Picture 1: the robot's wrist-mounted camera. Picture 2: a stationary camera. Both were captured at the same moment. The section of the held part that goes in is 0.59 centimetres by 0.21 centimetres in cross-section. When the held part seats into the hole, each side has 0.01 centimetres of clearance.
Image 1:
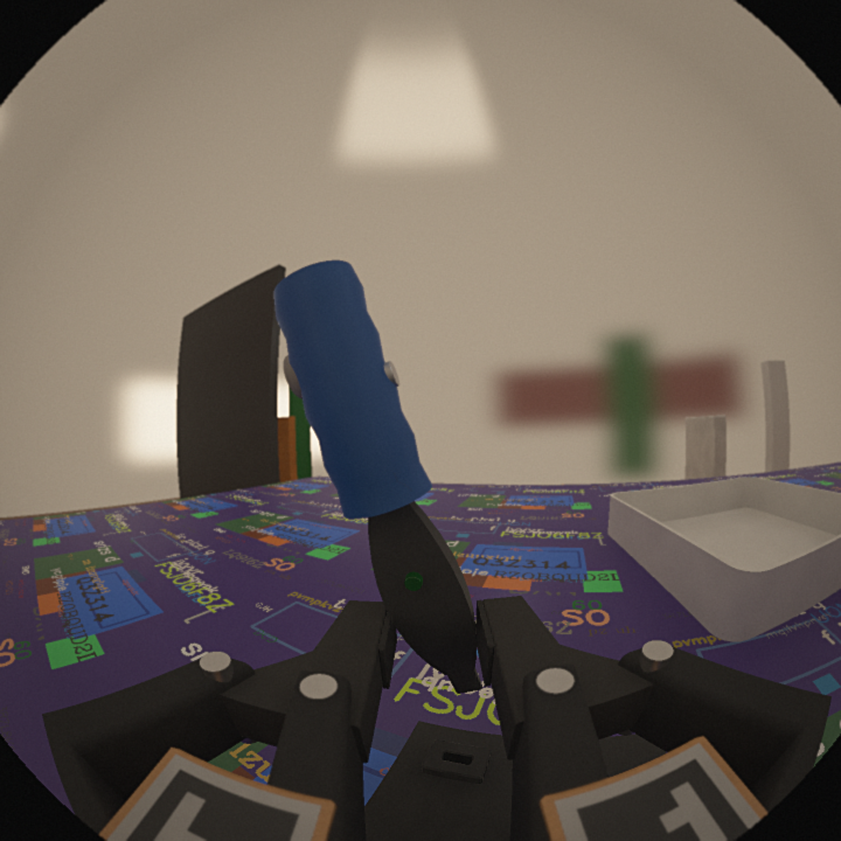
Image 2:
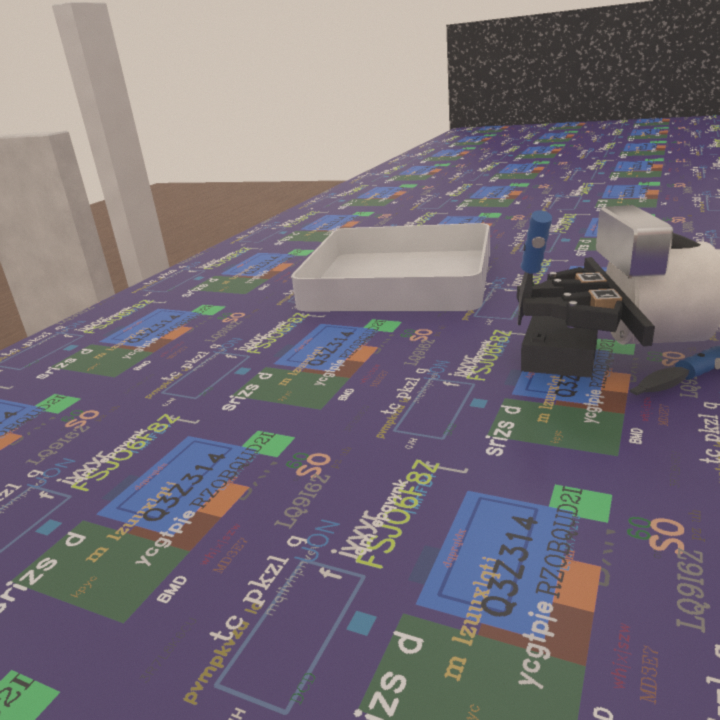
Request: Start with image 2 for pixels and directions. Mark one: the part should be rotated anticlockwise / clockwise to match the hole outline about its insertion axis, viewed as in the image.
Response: clockwise
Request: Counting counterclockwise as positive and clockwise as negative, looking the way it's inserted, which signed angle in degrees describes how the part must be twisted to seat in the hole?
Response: -14°
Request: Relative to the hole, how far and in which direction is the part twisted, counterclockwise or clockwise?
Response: It's twisted 14° counterclockwise.
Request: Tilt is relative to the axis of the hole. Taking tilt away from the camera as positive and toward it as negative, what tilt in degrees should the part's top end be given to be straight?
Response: +16°
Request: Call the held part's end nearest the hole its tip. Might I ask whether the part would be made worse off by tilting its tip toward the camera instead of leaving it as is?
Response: No
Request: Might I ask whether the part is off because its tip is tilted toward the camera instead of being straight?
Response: No
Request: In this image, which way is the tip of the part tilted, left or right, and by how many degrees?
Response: Left, 9 degrees
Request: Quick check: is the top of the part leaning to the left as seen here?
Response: No.
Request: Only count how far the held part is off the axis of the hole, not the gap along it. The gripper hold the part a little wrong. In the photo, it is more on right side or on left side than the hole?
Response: Left side
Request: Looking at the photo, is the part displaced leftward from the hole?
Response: Yes
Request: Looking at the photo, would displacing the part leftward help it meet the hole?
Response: No
